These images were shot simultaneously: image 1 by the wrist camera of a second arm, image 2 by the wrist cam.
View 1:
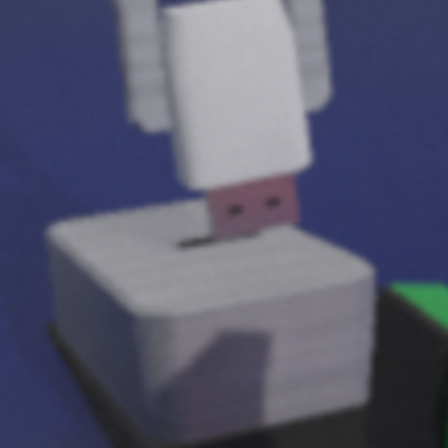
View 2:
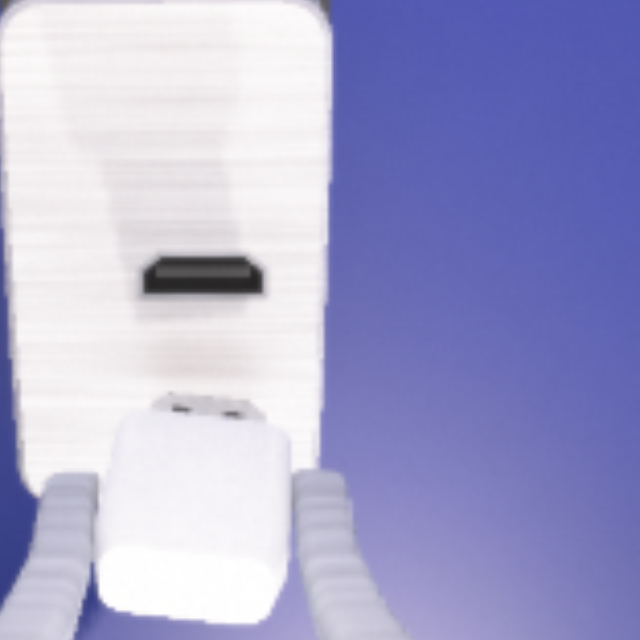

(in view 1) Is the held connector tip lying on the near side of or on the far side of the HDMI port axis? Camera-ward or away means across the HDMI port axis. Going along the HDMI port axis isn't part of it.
Near side
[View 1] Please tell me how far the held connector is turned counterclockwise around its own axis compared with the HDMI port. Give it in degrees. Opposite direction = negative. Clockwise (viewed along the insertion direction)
-5
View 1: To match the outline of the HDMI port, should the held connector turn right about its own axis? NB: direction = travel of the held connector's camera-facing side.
Yes
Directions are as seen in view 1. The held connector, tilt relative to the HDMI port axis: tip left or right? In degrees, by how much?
4° right
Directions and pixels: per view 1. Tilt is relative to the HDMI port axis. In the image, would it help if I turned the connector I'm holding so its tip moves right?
No
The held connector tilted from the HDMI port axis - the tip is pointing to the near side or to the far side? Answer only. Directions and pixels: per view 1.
Far side
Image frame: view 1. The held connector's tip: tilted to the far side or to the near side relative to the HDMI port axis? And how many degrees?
2° to the far side
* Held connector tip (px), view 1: (253,229)
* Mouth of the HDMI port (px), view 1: (216,239)
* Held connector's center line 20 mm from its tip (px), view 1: (235,105)
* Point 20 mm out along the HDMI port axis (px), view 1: (206,123)
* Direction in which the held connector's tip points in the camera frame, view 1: [0.16, 0.94, 0.29]
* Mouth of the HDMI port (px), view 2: (202,275)
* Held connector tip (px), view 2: (208,411)
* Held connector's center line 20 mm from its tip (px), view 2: (196,500)
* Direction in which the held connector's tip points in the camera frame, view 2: [0.08, -0.40, 0.91]
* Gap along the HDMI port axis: 4.7 mm
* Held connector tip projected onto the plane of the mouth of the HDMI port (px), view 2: (207,393)
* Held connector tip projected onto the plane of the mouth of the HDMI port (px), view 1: (255,258)
